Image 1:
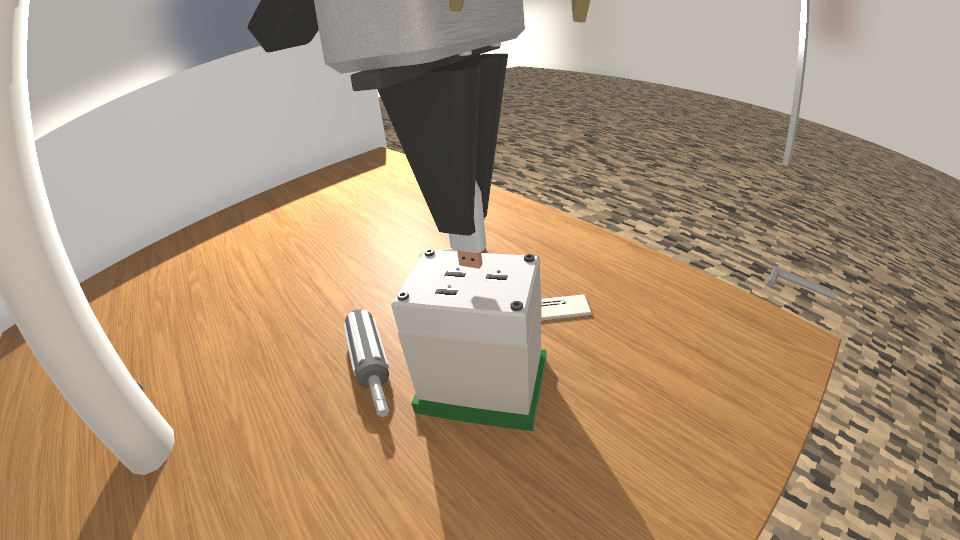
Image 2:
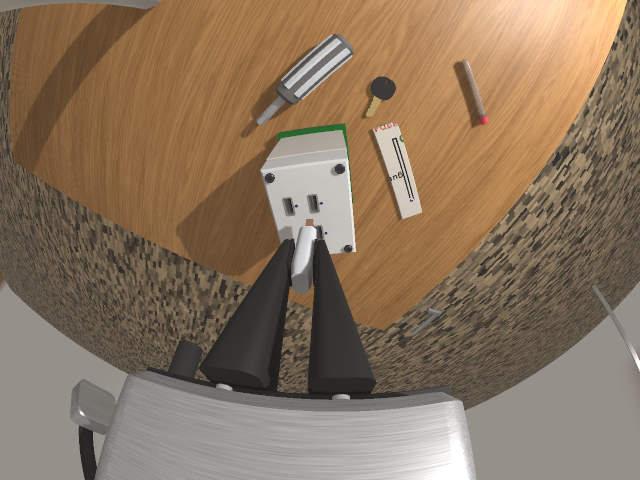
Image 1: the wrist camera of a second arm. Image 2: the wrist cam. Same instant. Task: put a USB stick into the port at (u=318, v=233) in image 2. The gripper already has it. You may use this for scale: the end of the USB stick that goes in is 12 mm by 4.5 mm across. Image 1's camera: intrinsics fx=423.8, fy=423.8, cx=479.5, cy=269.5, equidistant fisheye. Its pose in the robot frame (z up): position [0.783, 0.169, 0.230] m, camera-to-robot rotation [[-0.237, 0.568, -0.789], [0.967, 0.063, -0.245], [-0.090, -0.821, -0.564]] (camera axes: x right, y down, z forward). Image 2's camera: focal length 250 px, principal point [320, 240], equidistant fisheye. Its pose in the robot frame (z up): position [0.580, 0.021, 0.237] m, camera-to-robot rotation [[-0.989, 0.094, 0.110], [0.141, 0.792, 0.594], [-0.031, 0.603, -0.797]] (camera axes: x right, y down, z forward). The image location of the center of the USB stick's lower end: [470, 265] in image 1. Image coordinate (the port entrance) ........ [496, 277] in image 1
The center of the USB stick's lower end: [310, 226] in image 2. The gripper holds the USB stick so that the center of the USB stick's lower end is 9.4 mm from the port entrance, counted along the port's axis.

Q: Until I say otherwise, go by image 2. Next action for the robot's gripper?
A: Swing the USB stick's tail end 2° right, pivoting on its tip. Turn it 8° counterclockwise, as seen from its tail end. Shift the USB stick 6.1 mm right and 11.9 mm to the far side. Then guide it straight in.
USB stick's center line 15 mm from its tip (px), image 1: [467, 241]
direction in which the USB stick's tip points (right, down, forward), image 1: [0.09, 0.80, 0.60]
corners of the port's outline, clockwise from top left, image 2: [314, 226], [321, 226], [323, 240], [316, 241]
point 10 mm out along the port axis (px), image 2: [318, 242]
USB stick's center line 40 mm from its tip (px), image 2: [302, 270]
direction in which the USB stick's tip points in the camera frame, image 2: [0.07, -0.61, 0.79]
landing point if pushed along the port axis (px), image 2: [311, 218]
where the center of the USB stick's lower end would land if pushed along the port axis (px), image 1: [472, 279]
